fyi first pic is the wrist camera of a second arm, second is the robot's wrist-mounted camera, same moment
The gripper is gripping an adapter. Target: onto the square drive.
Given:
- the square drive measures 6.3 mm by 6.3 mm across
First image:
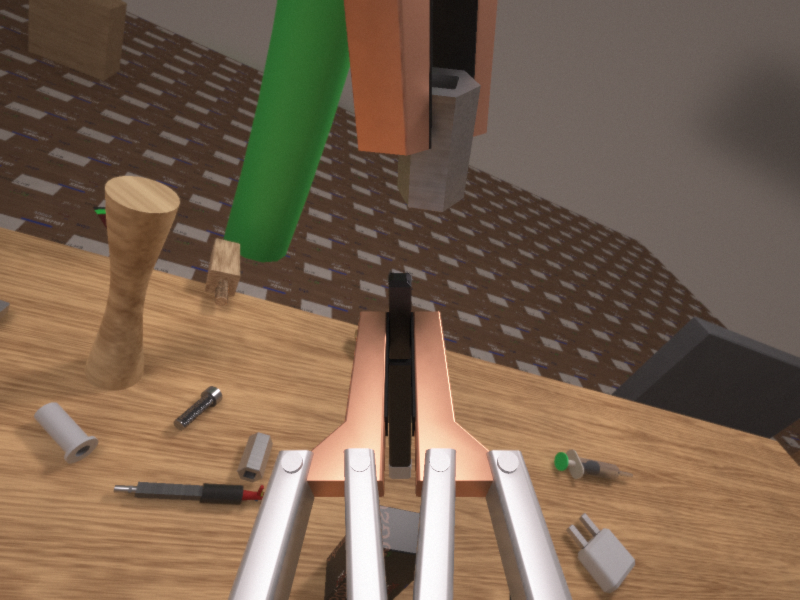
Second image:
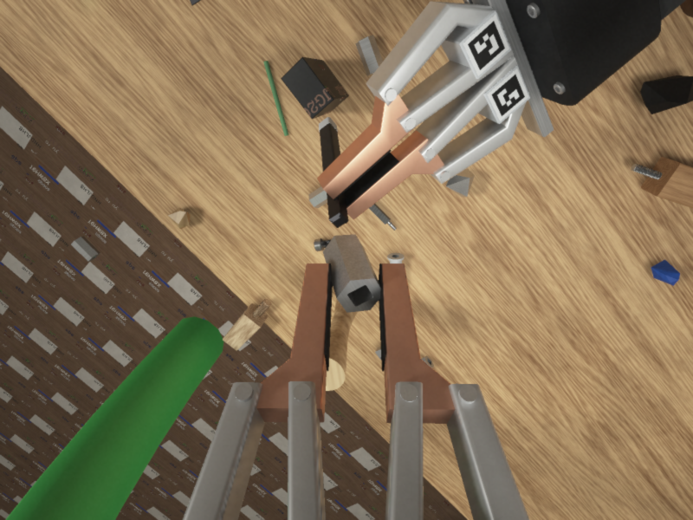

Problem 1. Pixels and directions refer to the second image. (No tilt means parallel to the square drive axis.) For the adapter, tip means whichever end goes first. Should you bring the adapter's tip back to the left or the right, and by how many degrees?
The right, 8°
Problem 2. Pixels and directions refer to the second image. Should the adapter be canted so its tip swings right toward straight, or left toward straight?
Right
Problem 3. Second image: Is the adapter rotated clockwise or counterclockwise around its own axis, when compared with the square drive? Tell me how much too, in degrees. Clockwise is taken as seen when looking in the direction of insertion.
12 deg clockwise
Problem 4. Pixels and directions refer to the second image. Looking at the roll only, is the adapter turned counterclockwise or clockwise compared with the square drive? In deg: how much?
12 deg clockwise
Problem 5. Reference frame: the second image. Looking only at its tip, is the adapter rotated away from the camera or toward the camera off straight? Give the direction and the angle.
Away from the camera, 7°
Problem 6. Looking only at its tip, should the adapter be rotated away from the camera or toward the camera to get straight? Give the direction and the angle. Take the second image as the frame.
Toward the camera, 7°
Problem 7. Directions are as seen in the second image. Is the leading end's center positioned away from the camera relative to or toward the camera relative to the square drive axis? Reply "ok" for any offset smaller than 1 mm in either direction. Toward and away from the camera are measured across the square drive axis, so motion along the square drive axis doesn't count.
Toward
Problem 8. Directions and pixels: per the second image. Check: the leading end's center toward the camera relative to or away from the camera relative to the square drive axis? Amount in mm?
8.6 mm toward
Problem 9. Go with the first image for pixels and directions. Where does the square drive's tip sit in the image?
(400, 276)
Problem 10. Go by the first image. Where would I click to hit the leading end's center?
(430, 194)
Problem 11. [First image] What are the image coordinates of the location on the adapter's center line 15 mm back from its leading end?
(435, 132)
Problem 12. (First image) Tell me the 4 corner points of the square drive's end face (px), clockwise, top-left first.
(390, 271), (409, 271), (409, 281), (390, 281)
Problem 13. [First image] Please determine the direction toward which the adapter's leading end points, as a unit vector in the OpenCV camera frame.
[-0.03, 0.69, 0.72]
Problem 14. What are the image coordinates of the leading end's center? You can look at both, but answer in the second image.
(343, 250)
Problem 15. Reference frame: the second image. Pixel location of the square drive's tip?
(339, 222)
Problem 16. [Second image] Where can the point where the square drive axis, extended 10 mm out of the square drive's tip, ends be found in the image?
(340, 238)
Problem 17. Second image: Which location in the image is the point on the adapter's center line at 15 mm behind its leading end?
(353, 275)
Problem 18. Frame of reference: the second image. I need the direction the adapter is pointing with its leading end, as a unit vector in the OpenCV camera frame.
[-0.22, -0.59, 0.78]
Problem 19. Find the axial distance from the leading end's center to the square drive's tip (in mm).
26.1
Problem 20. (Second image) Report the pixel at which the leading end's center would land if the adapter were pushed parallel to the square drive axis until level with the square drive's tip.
(338, 206)
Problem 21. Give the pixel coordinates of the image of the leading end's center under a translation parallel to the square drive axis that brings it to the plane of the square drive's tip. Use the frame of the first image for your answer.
(426, 286)
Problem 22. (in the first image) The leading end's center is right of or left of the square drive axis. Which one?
Right
